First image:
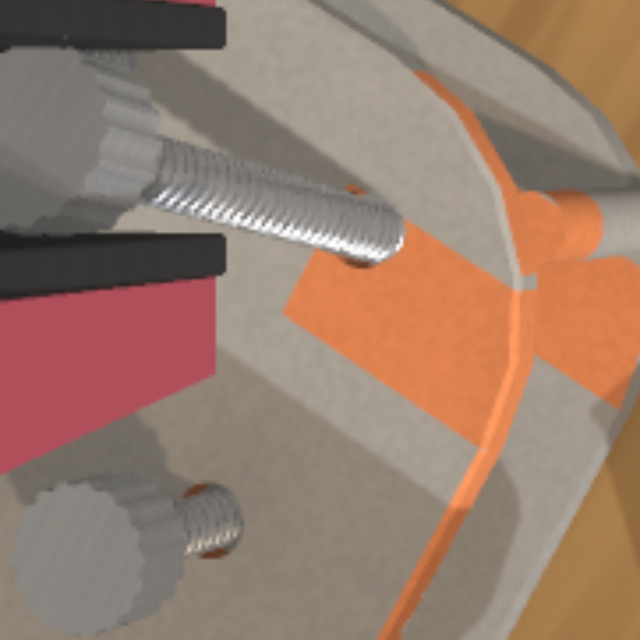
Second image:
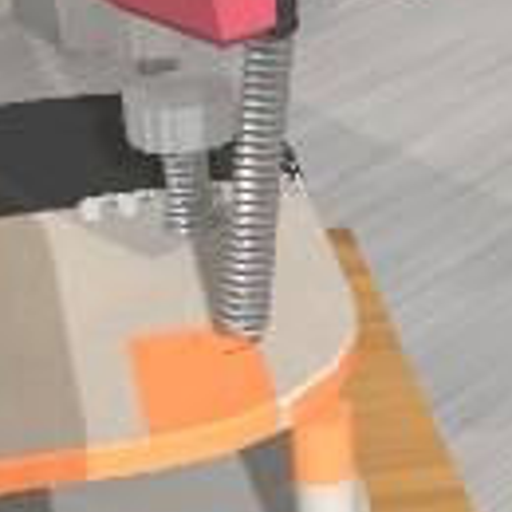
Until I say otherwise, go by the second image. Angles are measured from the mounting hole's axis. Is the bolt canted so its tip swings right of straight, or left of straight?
Left
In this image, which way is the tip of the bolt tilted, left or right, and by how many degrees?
Left, 10 degrees
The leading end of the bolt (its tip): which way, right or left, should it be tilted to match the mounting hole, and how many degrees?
Right, 10°
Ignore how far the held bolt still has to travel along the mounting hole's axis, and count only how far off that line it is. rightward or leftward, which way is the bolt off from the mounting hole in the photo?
rightward
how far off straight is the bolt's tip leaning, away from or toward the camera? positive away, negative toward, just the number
-6°
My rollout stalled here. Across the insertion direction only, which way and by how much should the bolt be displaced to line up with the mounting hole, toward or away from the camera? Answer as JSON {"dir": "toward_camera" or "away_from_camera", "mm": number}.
{"dir": "away_from_camera", "mm": 2.2}
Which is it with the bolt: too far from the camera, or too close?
Too close to the camera, 2.2 mm.
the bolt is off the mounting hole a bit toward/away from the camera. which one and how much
toward, 2.2 mm
